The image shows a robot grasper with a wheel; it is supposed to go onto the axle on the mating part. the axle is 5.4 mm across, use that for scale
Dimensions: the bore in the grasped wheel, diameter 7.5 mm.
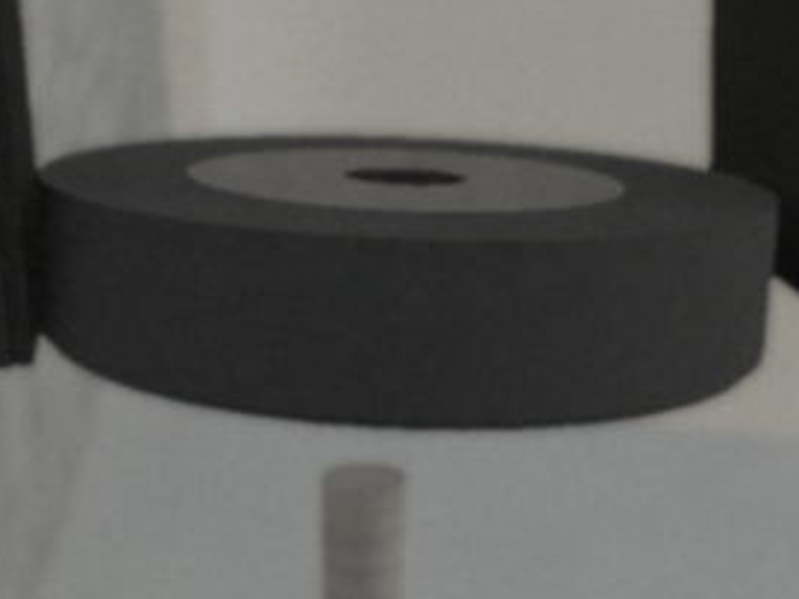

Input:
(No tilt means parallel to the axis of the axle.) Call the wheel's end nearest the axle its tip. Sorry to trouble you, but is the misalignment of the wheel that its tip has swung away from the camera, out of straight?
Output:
No
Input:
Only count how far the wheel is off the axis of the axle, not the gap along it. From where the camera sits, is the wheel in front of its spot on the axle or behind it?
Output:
behind
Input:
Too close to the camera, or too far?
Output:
Too far.
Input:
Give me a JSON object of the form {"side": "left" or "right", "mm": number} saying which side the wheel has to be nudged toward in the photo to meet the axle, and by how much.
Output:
{"side": "left", "mm": 2.2}
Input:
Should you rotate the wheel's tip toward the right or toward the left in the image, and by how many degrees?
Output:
Toward the right, 3°
